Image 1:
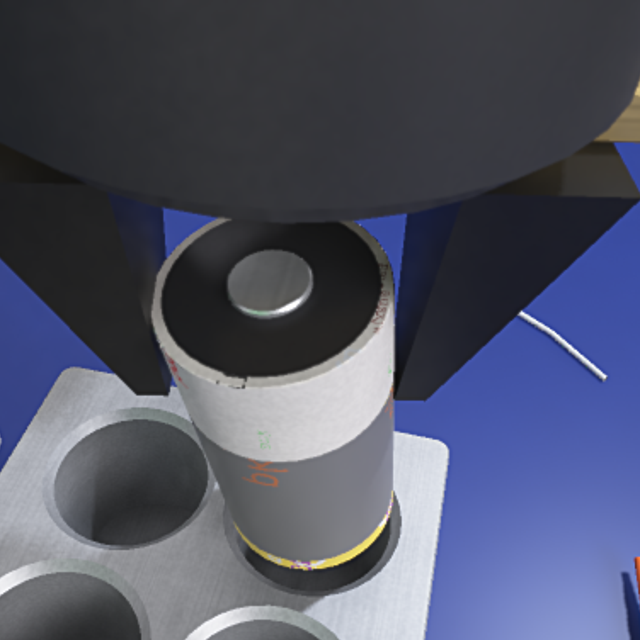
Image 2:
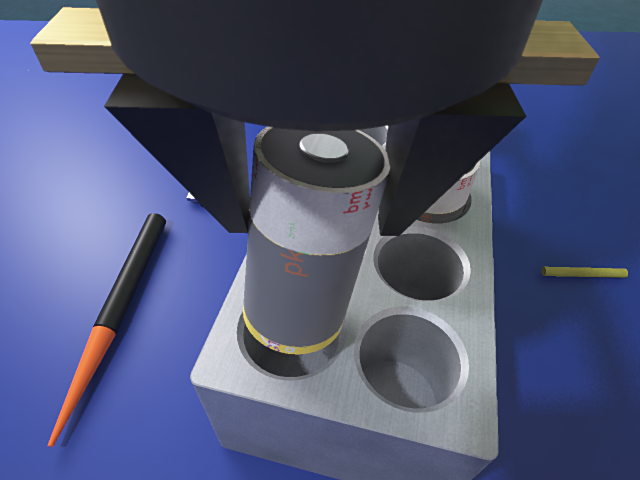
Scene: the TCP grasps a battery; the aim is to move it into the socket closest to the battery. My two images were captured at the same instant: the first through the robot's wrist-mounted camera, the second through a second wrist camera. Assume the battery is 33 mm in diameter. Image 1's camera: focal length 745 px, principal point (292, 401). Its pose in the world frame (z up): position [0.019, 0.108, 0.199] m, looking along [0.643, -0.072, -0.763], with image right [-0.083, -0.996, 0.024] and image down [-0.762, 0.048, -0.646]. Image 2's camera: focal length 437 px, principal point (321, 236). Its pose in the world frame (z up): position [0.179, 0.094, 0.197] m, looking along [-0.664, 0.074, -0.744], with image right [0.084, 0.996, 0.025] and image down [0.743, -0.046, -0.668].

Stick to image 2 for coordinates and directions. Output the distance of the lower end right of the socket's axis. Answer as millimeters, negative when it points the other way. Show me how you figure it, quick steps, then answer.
Lower end at (293, 311), socket at (292, 327)
Gap along the axis ≈ 9.3 mm
Pushed straight in, it lands at (294, 326)
Its miss has a component of 2.4 px right
Scale that way ≈ 2.91 px/mm
Offset = 2.4 / 2.91 = 0.8 mm
So: 0.8

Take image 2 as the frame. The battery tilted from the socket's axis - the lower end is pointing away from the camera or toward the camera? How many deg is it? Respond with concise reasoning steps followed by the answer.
Lower end at (293, 311)
50 mm back along its center line: (316, 187)
If it were straight, that would be at (289, 200)
The difference has a component of 14.1 px away from the camera
At about 2.73 px/mm, that's 14.1 / 2.73 = 5.2 mm
Its upper end leans asin(5.2 / 50) = 6° that way, so its lower end points toward the camera
So: Toward, 6 deg

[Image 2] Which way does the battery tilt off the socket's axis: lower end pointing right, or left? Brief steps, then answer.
Lower end at (293, 311)
50 mm back along its center line: (316, 187)
If it were straight, that would be at (289, 200)
The difference has a component of 28.4 px right
At about 4.02 px/mm, that's 28.4 / 4.02 = 7.1 mm
Its upper end leans asin(7.1 / 50) = 8° that way, so its lower end points left
So: Left

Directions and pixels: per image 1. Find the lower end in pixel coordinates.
(310, 491)

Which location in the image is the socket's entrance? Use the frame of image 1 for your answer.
(312, 513)

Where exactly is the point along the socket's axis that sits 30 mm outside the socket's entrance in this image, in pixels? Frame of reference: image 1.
(319, 425)

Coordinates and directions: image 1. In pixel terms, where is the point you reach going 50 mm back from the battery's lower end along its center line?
(280, 337)

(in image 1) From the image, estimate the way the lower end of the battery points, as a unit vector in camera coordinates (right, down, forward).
[0.11, 0.55, 0.83]

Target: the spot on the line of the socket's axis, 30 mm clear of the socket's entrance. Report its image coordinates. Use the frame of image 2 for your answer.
(289, 275)

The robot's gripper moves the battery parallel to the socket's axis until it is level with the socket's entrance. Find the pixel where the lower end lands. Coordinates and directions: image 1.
(308, 516)

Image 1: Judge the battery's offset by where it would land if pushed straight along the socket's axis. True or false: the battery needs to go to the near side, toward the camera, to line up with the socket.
False

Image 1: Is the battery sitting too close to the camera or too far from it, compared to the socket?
Too close
